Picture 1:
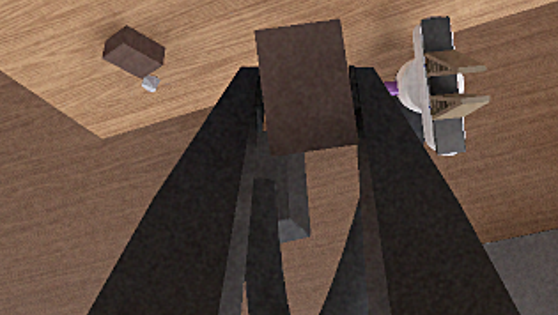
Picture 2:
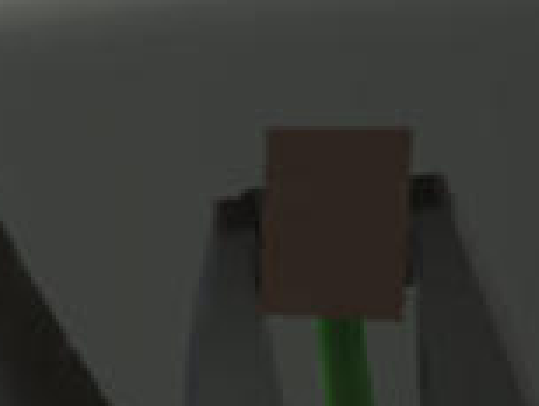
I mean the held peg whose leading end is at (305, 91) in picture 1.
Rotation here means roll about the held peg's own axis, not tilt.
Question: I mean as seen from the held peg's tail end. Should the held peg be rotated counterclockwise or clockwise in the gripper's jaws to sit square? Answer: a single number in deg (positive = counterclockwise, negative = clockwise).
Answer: -9

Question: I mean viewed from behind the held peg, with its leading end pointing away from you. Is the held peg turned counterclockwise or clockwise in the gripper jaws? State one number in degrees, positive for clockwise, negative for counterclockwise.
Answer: -9

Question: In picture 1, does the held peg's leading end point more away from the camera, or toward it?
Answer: Away
